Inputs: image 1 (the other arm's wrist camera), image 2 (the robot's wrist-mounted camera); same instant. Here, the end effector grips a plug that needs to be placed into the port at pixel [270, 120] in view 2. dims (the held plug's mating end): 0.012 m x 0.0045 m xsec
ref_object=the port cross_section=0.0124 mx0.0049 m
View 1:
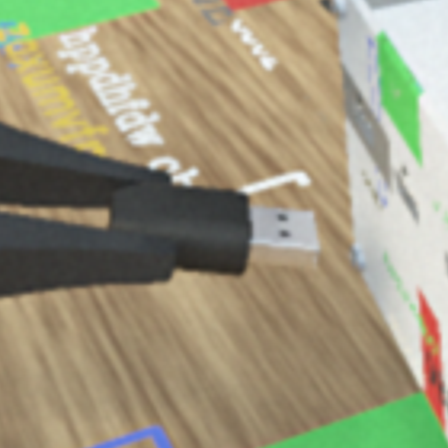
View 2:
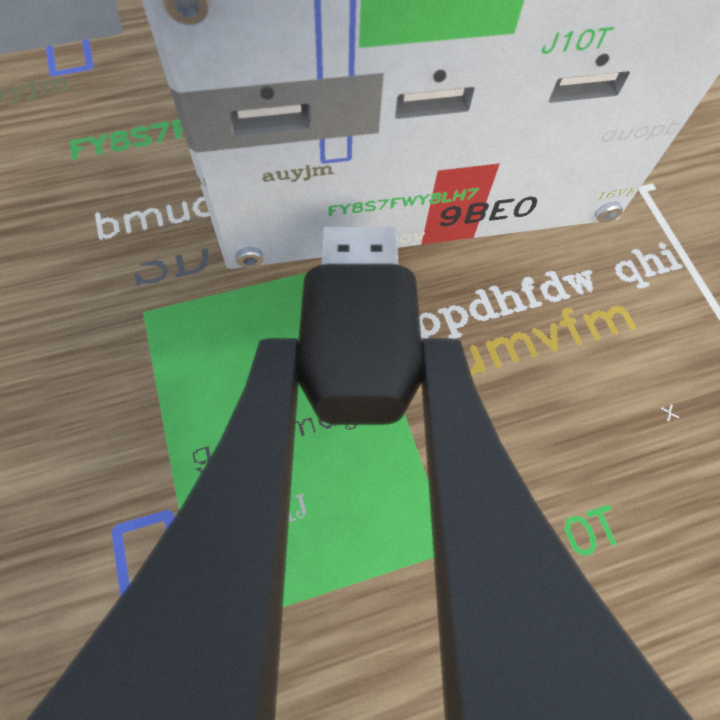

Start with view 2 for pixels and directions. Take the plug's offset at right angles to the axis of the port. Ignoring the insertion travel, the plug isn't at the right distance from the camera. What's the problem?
It's too far from the camera.
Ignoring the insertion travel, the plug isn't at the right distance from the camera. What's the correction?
Bring it closer to the camera.
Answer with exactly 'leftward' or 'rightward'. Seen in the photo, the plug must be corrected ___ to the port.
leftward
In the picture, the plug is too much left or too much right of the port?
Too much right
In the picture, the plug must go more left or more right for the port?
More left
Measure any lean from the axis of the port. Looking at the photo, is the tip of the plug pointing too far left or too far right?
It's pointing too far right.
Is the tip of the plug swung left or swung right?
It's swung right.
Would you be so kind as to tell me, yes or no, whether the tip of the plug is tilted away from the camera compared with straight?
Yes
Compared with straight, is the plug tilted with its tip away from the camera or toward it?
It's tilted with its tip away from the camera.
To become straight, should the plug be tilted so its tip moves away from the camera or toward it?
It should be tilted so its tip moves toward the camera.
